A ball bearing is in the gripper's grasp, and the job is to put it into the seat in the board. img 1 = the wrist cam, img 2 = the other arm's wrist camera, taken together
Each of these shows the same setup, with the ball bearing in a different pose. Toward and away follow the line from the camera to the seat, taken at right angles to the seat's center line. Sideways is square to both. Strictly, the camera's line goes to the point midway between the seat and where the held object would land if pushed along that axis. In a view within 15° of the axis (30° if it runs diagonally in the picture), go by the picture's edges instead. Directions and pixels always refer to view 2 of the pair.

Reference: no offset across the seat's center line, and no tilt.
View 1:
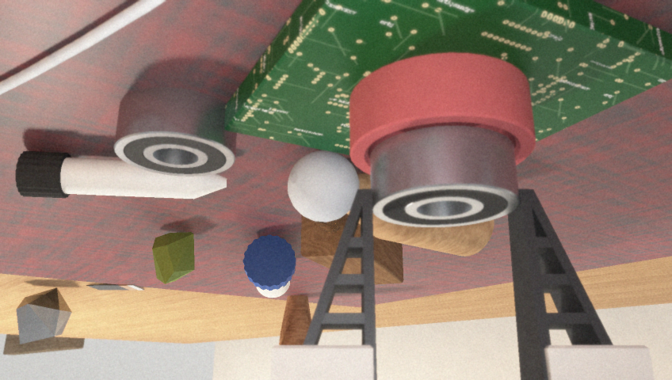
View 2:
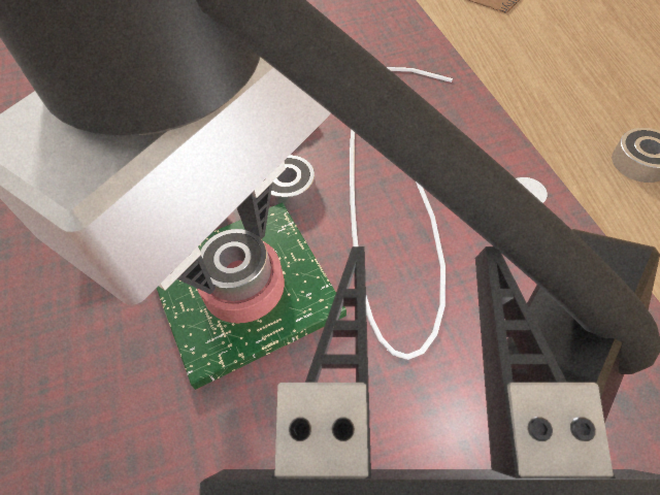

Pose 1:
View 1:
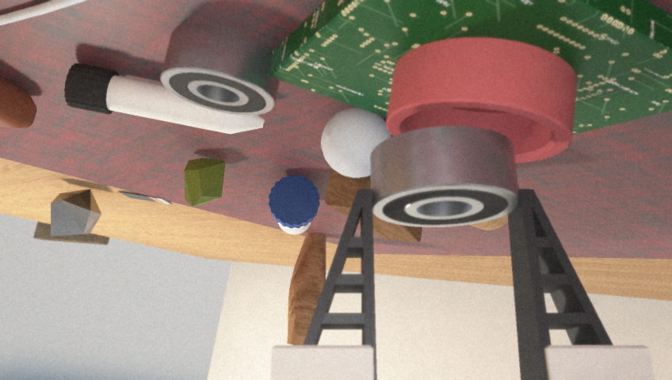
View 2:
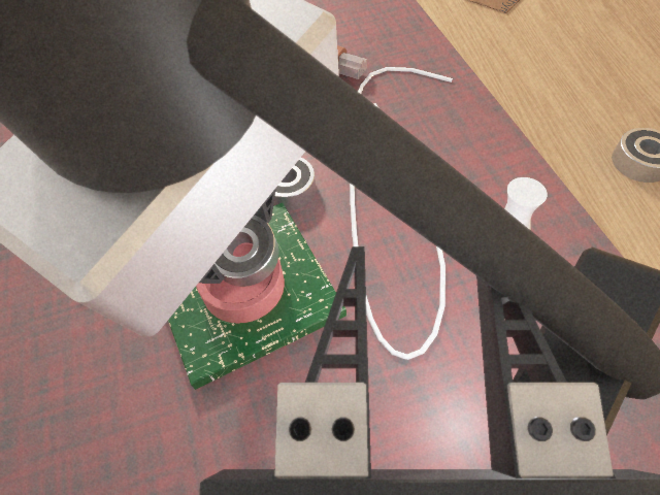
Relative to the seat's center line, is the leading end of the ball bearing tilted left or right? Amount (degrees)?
4.8 deg right

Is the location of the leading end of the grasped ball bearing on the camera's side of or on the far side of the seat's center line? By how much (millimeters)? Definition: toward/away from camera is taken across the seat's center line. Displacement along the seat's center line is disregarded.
3.2 mm to the far side

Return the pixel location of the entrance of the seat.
(237, 271)

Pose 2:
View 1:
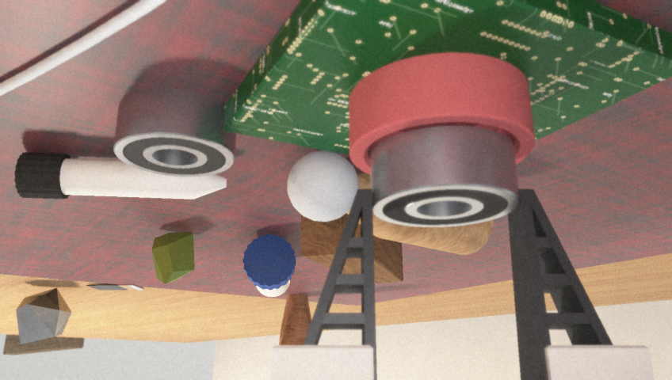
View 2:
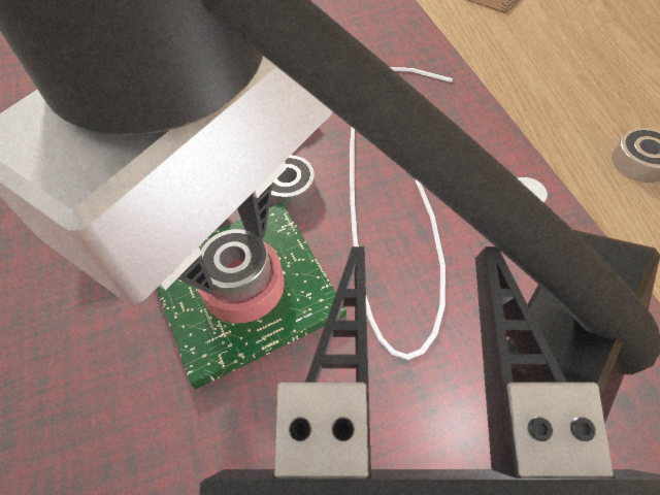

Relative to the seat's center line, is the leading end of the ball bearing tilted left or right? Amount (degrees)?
0.4 deg left

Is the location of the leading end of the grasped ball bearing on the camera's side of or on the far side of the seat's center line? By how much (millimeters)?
0.1 mm to the camera's side

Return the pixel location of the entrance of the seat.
(237, 271)

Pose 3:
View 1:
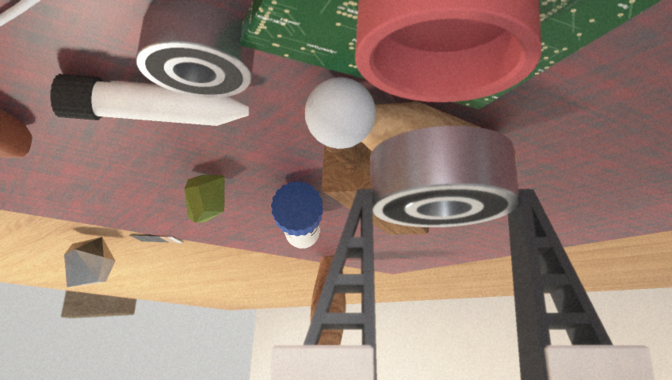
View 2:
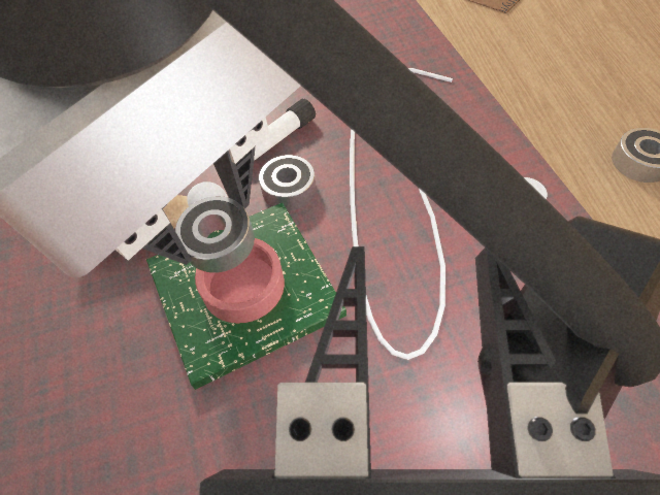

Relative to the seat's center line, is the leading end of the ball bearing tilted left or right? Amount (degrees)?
2.3 deg right

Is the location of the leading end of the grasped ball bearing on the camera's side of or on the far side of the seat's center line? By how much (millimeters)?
4.7 mm to the far side

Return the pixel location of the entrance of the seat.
(237, 271)
